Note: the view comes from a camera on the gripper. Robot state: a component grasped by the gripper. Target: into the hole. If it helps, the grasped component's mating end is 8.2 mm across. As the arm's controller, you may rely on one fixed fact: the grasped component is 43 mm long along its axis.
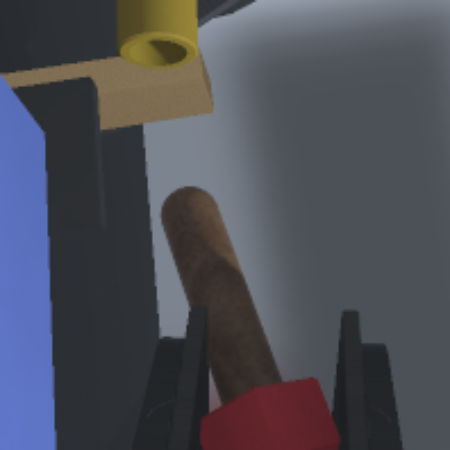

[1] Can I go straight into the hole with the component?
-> Not yet. Swing the component's tail end 15 deg to the left and 15 deg further from the camera, pivoting on its tip. Shift the component 3 mm to the left and 1 mm further from the camera. Then guide it straight in.
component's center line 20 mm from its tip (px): [224, 314]
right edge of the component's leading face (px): [194, 189]
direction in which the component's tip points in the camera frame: [-0.37, -0.81, 0.45]

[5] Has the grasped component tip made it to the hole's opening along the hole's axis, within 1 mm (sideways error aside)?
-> no
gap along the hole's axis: 22 mm
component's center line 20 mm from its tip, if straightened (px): [185, 331]
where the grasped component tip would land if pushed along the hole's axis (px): [178, 49]
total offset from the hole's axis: 3 mm
